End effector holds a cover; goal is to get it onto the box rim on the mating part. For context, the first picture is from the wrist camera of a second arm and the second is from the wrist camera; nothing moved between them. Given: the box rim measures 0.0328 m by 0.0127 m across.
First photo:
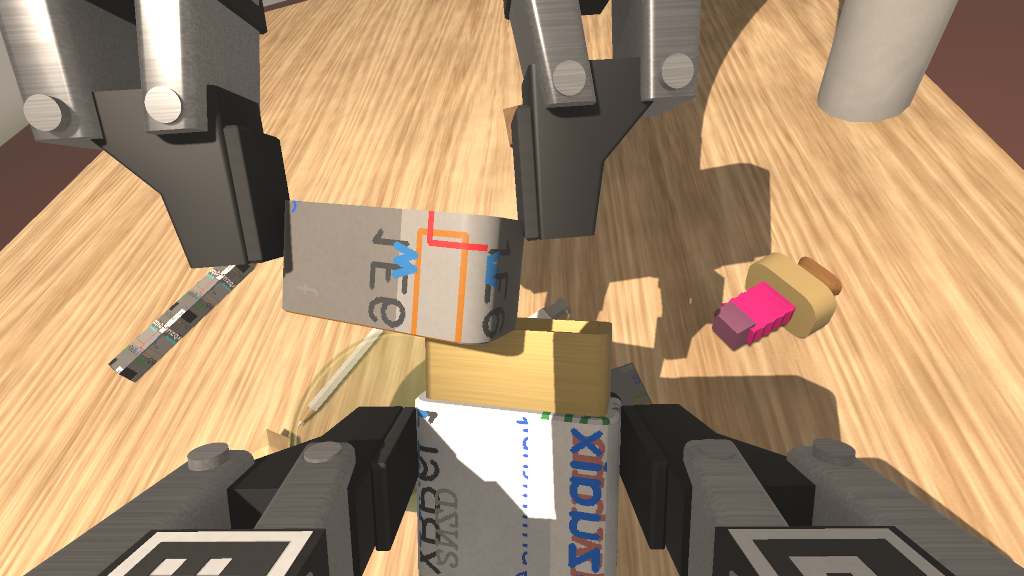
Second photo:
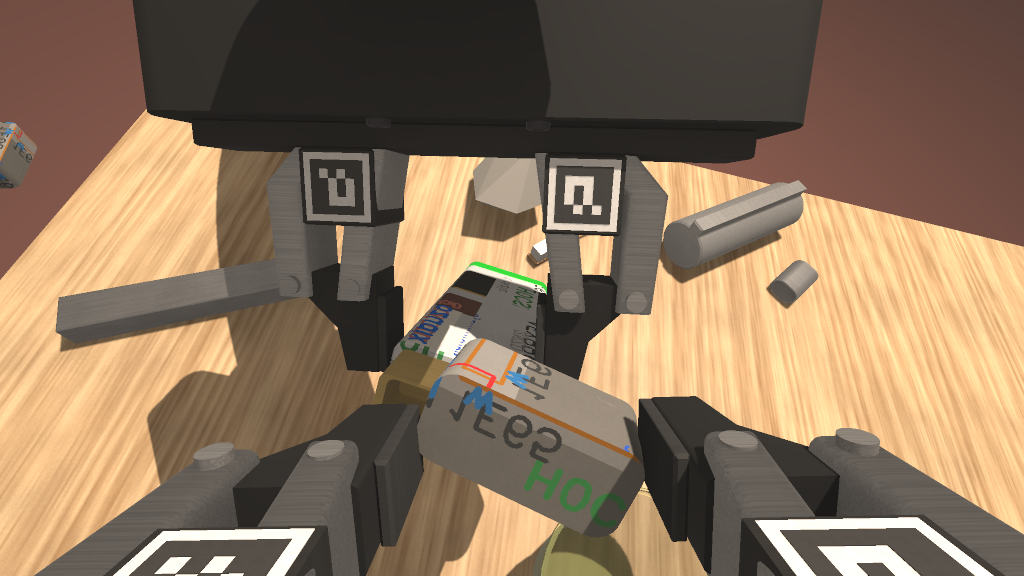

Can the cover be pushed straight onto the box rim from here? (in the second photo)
Not yet. Swing the cover's tail end 5.0° right, pivoting on its leading end. Turn it 4.7° counterclockwise, as seen from its tail end. Move the cover 18.2 mm left and 10.6 mm to the far side. Then slide it straight on.
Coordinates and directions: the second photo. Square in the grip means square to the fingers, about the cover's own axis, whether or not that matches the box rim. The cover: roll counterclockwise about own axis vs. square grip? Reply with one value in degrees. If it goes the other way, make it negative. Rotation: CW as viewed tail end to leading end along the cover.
-23.9
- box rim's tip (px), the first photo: (518, 323)
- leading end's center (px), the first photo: (399, 318)
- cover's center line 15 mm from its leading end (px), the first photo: (404, 229)
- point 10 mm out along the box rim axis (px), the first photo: (519, 268)
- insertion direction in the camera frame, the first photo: [0.00, 1.00, 0.10]
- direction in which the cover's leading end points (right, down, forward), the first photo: [-0.09, 0.99, 0.12]
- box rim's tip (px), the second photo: (445, 419)
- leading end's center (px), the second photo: (538, 405)
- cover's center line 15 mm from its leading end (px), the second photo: (527, 447)
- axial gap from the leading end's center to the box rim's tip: 1.8 mm
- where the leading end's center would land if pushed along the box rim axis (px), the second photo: (538, 401)
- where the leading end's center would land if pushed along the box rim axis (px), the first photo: (399, 329)
